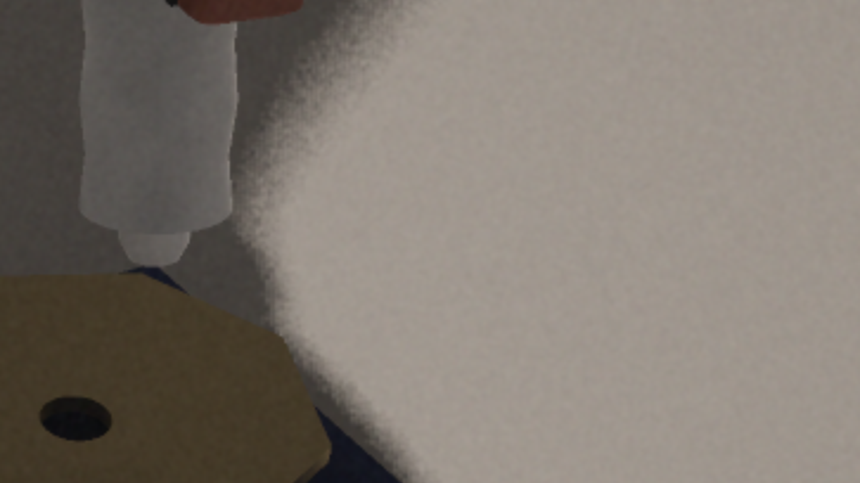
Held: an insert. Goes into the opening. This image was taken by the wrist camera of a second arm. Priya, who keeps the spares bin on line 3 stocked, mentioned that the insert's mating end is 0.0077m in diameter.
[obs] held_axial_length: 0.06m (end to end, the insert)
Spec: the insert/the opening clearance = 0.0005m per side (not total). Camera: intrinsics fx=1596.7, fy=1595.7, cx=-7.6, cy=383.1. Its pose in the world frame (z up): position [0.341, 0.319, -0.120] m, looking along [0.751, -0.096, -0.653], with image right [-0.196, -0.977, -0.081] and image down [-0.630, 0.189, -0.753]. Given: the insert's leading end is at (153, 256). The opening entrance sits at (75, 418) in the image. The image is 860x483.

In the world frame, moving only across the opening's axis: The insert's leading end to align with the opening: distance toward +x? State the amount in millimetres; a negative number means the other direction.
1.6

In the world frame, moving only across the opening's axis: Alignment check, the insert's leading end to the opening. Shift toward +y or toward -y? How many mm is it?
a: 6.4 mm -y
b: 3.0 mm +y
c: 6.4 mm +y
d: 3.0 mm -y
c

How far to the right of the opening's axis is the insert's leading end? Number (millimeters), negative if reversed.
6.6

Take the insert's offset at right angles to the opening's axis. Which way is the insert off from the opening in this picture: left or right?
right

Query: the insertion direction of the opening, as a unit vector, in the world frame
[-0.05, 0.14, -0.99]

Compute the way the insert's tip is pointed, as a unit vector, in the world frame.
[-0.22, 0.10, -0.97]

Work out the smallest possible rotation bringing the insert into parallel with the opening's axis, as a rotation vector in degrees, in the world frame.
[2, -10, -2]

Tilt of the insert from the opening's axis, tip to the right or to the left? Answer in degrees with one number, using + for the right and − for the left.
5

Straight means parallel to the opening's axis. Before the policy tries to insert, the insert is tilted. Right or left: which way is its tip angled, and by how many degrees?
Right, 5 degrees

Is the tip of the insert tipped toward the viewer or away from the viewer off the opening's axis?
Toward

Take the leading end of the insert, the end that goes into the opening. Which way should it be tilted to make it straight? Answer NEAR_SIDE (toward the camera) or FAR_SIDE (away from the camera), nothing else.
FAR_SIDE
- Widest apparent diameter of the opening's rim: 73 px
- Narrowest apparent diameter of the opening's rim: 45 px
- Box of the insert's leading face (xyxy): [128, 246, 179, 266]
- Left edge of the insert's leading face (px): (128, 255)
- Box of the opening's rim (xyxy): [39, 396, 112, 441]
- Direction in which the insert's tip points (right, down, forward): [0.02, 0.89, 0.46]
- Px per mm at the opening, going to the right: 8.5
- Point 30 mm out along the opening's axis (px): (98, 195)
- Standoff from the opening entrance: 22.9 mm
